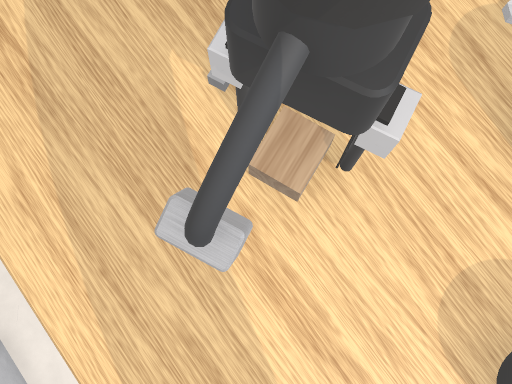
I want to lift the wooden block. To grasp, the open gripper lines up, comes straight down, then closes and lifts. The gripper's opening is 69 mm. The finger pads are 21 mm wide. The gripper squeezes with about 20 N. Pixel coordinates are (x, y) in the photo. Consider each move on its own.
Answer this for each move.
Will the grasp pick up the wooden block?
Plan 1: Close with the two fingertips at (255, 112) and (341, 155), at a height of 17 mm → Yes.
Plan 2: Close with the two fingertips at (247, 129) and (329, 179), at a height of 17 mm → Yes.
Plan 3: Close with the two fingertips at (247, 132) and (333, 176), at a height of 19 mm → Yes.
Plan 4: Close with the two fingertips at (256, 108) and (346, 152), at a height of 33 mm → No.
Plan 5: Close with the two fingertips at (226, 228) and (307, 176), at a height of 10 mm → No.
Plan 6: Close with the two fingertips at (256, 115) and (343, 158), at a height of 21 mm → Yes.
